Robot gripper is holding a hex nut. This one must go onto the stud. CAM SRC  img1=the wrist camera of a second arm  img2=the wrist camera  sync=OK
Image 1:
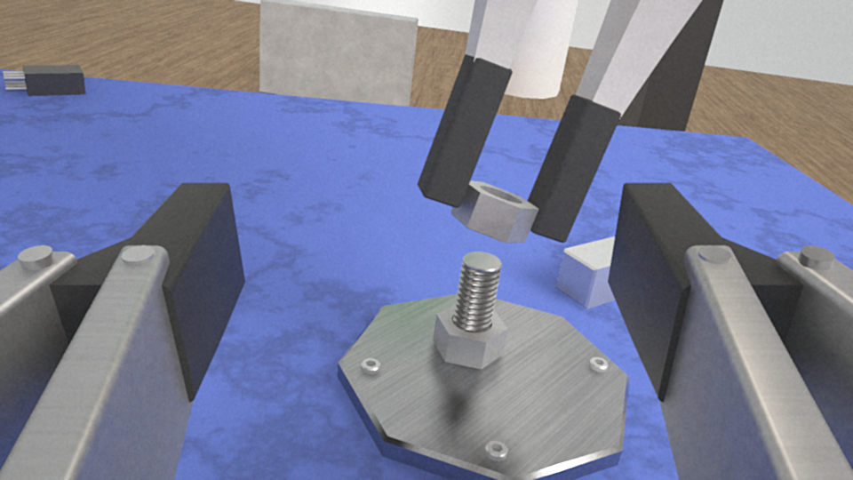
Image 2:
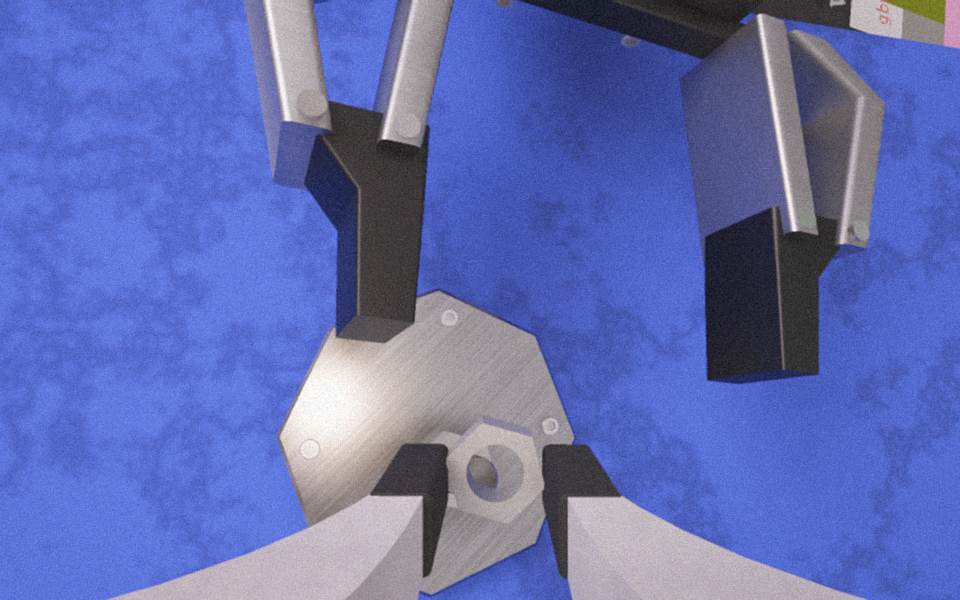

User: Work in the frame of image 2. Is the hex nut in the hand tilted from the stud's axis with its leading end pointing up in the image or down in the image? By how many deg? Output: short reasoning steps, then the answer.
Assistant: Leading end at [495, 461]
10 mm back along its center line: [495, 475]
If it were straight, that would be at [509, 466]
The difference has a component of 9.4 px down in the image
At about 5.84 px/mm, that's 9.4 / 5.84 = 1.6 mm
Its back end leans asin(1.6 / 10) = 9° that way, so its leading end points up in the image
=> 9 degrees up
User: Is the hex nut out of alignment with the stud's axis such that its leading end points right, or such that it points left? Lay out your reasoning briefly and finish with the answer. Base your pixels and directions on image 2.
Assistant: Leading end at [495, 461]
10 mm back along its center line: [495, 475]
If it were straight, that would be at [509, 466]
The difference has a component of 13.7 px left
At about 5.47 px/mm, that's 13.7 / 5.47 = 2.5 mm
Its back end leans asin(2.5 / 10) = 14° that way, so its leading end points right
=> right
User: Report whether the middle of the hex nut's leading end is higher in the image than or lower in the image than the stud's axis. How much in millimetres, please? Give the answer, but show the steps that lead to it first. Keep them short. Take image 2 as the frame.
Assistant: Leading end at [495, 461], stud at [476, 480]
Gap along the axis ≈ 10.8 mm
Pushed straight on, it lands at [482, 457]
Its miss has a component of 22.7 px up in the image
Scale that way ≈ 4.98 px/mm
Offset = 22.7 / 4.98 = 4.6 mm
=> 4.6 mm higher
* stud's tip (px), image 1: [482, 260]
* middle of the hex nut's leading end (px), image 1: [487, 228]
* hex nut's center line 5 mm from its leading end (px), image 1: [495, 208]
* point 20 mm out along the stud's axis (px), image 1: [495, 184]
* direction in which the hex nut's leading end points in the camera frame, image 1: [-0.35, 0.90, 0.25]
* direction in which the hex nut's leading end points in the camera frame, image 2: [0.02, 0.01, 1.00]
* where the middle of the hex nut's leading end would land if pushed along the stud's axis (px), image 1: [480, 269]
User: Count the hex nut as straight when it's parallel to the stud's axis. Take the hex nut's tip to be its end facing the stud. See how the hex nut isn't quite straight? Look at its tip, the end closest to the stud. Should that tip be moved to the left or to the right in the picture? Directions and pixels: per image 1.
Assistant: Right
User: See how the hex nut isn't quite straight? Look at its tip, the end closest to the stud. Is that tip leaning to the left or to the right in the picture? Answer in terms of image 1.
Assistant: Left
